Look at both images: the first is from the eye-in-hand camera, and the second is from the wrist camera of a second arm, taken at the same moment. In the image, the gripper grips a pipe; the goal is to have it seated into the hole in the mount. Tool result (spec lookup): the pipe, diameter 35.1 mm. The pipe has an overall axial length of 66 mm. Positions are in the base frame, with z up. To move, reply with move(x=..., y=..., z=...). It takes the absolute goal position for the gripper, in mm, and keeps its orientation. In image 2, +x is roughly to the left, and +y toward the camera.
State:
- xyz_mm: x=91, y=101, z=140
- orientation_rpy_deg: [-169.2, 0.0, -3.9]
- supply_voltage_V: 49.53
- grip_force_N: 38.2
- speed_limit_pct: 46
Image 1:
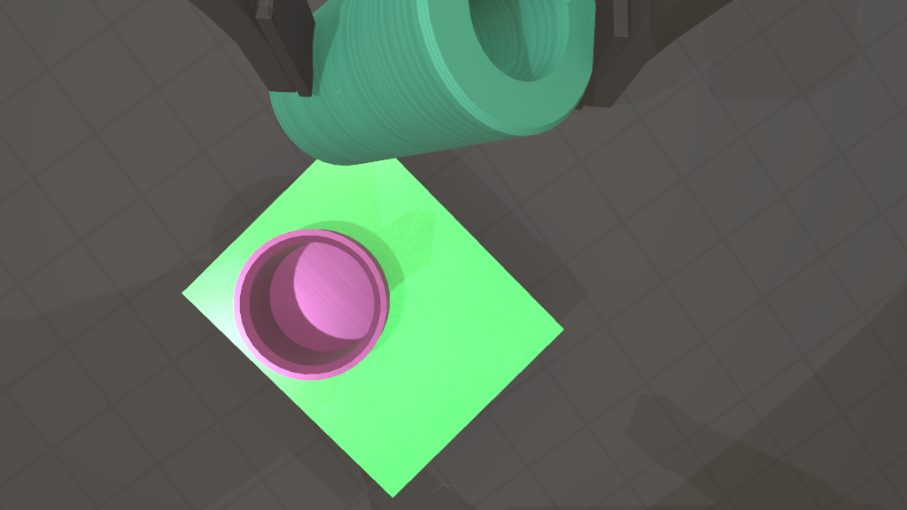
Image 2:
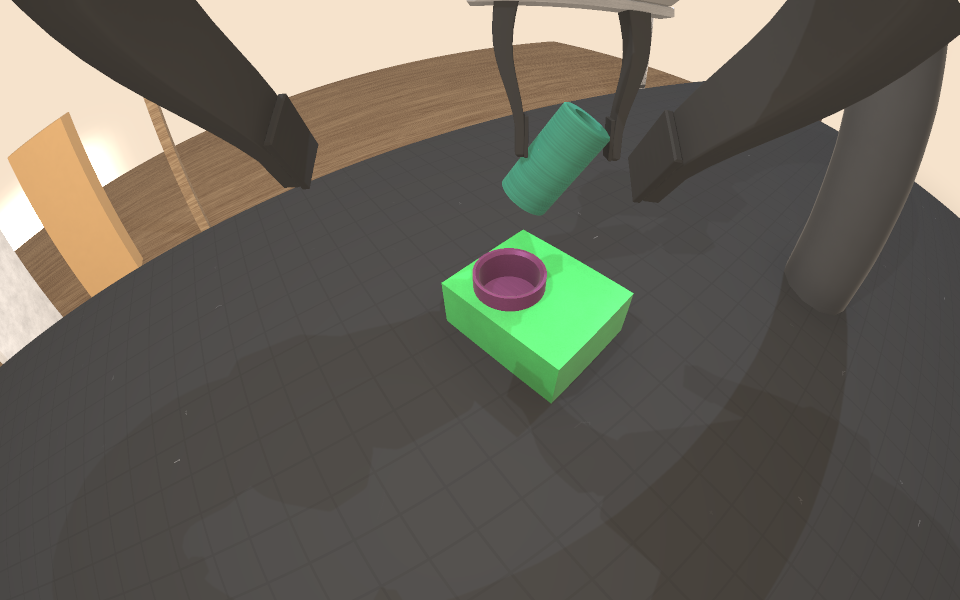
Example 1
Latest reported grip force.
38.2 N
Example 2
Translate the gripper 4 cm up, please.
move(x=91, y=101, z=180)
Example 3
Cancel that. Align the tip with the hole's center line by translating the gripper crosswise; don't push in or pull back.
move(x=105, y=155, z=140)
